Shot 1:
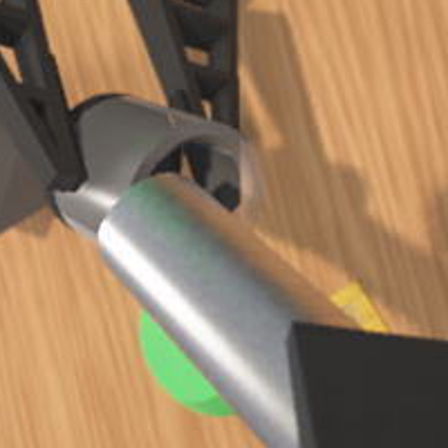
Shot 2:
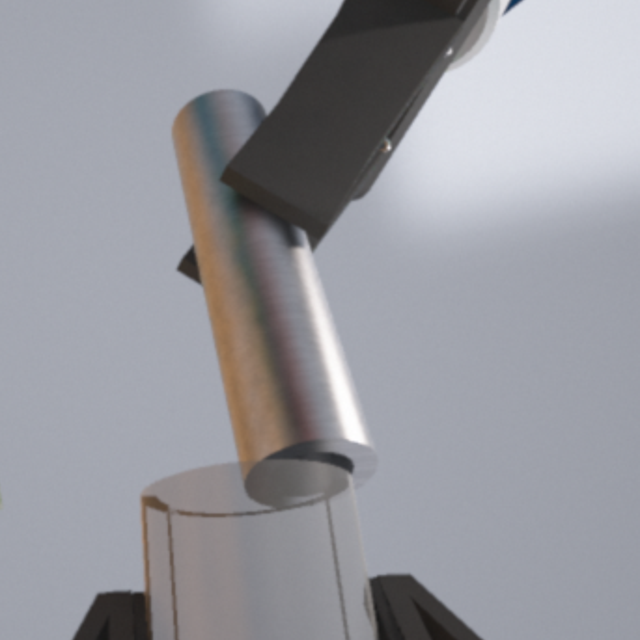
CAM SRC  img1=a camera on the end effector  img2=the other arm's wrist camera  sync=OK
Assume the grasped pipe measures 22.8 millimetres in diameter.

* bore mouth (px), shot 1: x=197, y=207
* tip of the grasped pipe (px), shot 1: x=153, y=227
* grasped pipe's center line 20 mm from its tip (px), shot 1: x=214, y=287
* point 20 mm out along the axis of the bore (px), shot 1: x=263, y=238
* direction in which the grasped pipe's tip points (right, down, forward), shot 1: [-0.56, -0.55, 0.62]
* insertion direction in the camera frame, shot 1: [-0.59, -0.33, 0.73]
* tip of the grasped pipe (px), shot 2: x=311, y=475
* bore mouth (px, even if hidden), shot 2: x=245, y=491
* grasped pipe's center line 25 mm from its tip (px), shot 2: x=279, y=355
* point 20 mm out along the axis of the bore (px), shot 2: x=233, y=374
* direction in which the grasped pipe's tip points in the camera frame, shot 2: [0.13, 0.73, -0.67]
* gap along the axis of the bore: 3 mm
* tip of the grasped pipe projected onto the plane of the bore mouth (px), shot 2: x=313, y=494
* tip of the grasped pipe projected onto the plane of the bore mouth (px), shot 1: x=143, y=222
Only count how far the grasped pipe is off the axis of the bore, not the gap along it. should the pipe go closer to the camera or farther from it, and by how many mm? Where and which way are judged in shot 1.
farther from the camera, 10 mm
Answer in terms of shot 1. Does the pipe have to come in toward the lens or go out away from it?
out
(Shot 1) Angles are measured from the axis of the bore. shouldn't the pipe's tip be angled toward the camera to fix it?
no
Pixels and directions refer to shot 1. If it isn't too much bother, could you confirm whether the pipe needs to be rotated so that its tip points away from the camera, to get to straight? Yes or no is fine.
Yes
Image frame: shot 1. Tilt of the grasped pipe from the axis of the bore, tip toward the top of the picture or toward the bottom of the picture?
up
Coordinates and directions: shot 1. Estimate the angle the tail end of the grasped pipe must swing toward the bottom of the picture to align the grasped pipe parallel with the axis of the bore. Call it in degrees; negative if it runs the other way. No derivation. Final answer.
-12
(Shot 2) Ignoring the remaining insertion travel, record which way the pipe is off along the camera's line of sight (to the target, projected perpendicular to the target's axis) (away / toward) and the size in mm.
Away, 6 mm
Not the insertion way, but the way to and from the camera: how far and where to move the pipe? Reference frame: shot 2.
6 mm closer to the camera
